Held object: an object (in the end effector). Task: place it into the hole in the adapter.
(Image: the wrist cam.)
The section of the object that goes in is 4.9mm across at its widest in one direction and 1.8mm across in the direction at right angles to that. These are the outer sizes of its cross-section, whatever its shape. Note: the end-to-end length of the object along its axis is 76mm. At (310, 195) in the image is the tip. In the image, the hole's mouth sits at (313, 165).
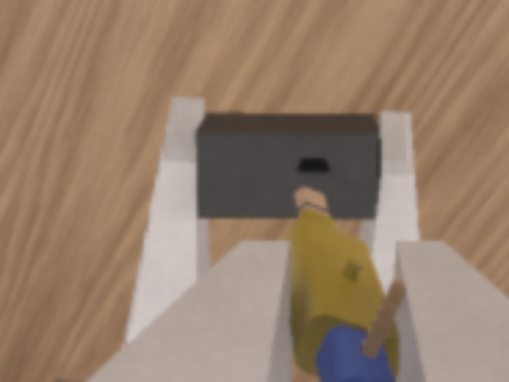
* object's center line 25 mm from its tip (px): (322, 244)
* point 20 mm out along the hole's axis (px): (311, 195)
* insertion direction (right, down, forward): [-0.05, -0.31, 0.95]
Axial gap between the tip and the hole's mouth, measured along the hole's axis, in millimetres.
Unclear from nearly end-on: roughly 0 to 17 mm. A side view would help.
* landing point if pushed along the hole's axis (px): (311, 183)
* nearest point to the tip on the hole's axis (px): (312, 176)
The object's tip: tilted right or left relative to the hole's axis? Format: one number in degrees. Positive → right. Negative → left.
-5
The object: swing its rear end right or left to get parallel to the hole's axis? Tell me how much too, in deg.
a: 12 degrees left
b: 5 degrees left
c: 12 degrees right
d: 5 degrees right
b
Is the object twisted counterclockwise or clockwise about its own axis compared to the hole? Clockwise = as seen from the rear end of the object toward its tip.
clockwise
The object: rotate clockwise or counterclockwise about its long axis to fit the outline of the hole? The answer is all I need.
counterclockwise
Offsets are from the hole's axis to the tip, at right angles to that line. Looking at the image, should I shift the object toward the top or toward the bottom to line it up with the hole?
Shift it toward the top of the image.
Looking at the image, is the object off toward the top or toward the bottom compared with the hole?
It's off toward the bottom of the image.
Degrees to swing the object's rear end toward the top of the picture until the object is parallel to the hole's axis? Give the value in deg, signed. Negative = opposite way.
2
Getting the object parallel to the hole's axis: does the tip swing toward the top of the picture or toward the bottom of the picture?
down
